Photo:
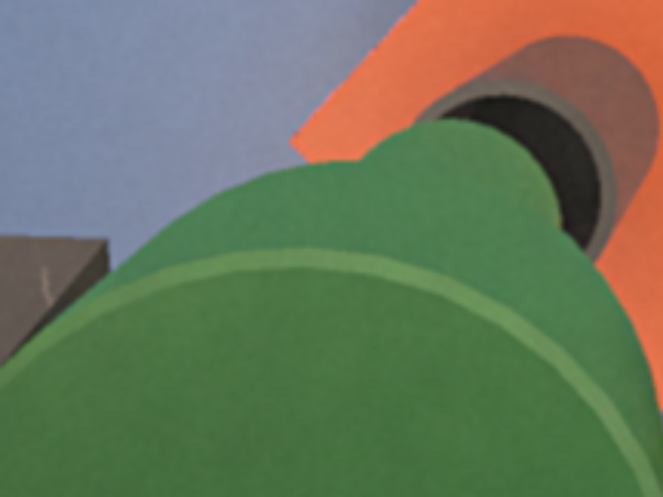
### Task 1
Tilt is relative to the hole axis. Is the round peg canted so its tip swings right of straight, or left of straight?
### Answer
Left
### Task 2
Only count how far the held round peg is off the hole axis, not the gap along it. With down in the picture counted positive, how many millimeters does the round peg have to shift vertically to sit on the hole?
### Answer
1.4 mm
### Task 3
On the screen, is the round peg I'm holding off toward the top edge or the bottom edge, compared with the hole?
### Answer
top
